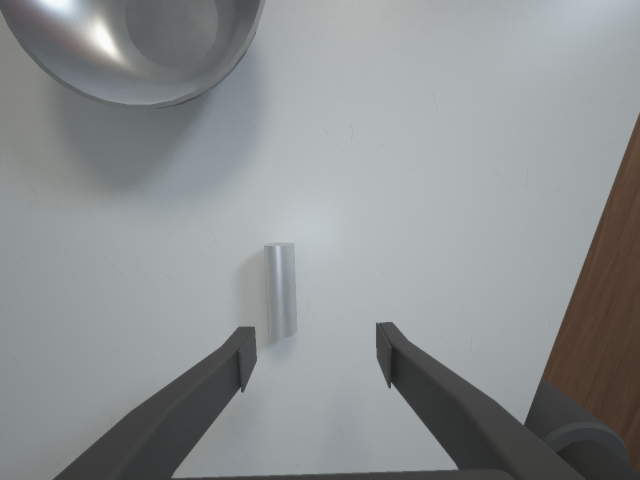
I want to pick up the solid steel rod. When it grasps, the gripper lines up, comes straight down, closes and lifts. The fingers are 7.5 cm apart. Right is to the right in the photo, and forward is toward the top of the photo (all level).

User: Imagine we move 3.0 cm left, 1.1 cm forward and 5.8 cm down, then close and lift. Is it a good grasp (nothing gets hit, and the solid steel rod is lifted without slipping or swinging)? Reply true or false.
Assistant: true

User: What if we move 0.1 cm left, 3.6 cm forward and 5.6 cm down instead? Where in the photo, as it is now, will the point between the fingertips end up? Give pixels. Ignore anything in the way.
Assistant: (315, 266)
